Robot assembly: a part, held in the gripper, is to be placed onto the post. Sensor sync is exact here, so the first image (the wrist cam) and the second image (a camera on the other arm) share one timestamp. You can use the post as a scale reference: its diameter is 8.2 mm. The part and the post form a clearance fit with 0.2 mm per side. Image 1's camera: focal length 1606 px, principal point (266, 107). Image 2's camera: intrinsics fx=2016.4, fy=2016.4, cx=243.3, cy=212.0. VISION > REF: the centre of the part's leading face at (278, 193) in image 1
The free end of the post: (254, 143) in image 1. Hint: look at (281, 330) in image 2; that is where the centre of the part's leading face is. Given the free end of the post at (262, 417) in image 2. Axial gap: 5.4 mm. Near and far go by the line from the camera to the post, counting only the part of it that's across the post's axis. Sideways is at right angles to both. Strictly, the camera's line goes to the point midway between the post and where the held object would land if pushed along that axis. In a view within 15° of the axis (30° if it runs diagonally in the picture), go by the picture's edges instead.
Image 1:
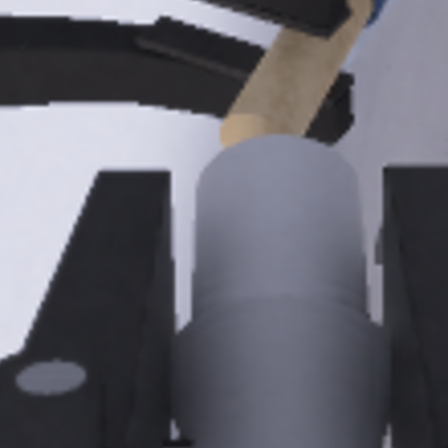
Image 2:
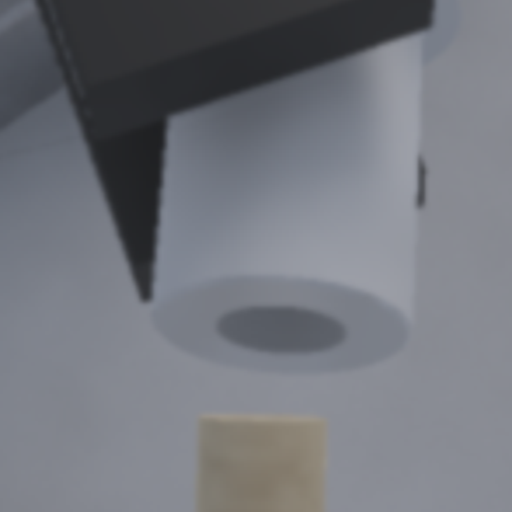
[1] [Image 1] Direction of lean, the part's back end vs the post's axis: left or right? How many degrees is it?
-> Right, 20°
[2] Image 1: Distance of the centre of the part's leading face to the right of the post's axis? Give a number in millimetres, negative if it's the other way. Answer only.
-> 5
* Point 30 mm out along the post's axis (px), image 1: (134, 346)
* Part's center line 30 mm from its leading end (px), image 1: (281, 430)
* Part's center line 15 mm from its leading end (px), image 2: (294, 125)
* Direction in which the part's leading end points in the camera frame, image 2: [-0.07, 0.91, -0.41]
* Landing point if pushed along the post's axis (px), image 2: (279, 414)
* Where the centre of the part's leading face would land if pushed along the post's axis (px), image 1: (296, 159)
